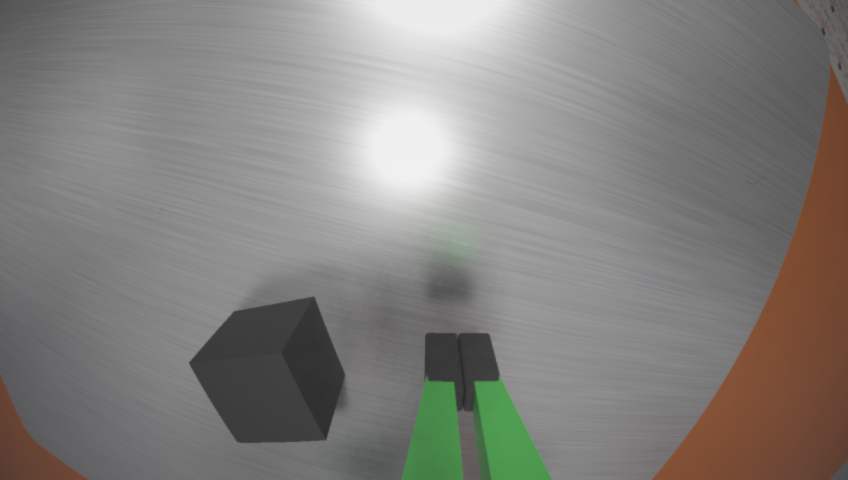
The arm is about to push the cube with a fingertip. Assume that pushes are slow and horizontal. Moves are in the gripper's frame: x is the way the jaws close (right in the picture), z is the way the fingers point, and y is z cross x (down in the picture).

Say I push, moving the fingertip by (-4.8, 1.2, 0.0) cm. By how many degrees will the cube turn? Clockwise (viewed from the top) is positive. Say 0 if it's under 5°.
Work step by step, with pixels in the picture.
The push goes from (457, 343) to (306, 366).
In the picture, it goes mostly left.
The center of mass is at (273, 371).
The push's line passes through the center of mass.
Pushing left, through the center of mass, slides it with almost no turn.
Answer: 0
